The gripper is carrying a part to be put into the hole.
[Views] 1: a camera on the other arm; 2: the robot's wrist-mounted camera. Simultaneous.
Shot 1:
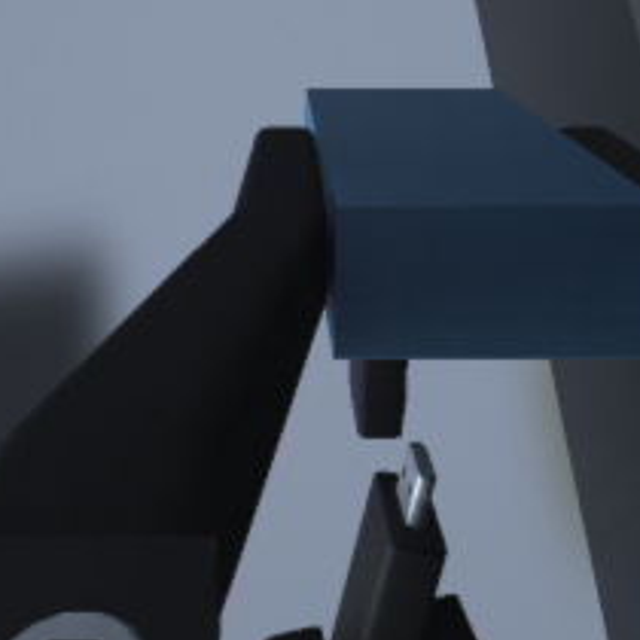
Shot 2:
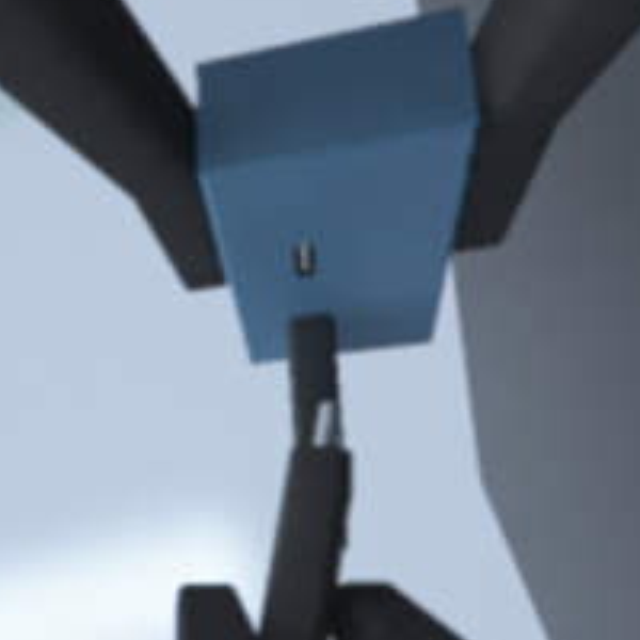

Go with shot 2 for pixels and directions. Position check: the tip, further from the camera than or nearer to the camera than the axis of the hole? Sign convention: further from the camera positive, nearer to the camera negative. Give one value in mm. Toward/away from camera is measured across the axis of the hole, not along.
-4
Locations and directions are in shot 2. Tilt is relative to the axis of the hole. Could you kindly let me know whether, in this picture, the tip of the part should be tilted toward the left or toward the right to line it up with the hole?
The tip should be tilted toward the left.
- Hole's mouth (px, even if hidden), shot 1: (407, 266)
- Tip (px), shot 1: (422, 459)
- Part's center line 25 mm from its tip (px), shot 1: (376, 627)
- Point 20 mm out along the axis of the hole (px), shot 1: (401, 410)
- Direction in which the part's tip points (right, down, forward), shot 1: [0.21, -0.96, -0.17]
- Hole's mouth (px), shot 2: (304, 261)
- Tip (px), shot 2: (332, 414)
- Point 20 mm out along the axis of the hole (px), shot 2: (313, 393)
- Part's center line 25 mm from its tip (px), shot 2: (300, 602)
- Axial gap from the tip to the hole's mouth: 25 mm
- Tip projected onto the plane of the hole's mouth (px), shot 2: (320, 244)
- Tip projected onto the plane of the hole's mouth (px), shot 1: (430, 278)
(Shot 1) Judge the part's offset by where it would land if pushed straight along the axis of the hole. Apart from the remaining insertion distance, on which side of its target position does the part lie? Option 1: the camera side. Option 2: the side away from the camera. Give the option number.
1
